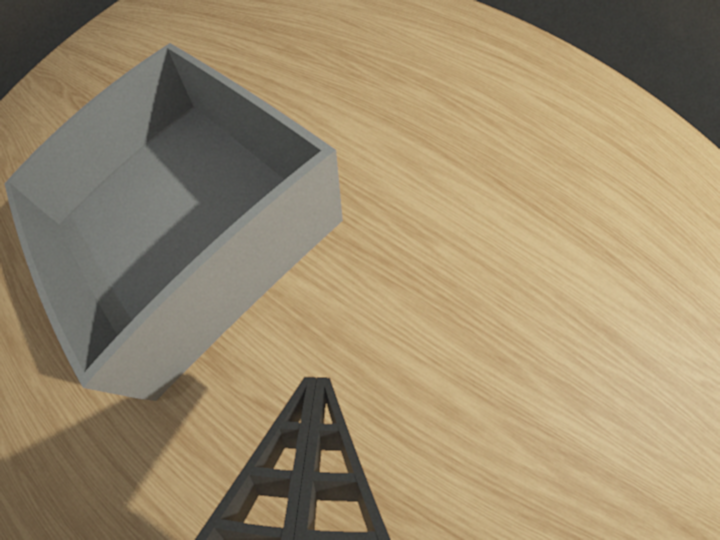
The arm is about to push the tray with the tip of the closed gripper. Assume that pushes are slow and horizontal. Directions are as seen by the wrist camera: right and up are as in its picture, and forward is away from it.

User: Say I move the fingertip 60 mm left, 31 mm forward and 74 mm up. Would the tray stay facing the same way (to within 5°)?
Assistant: No.
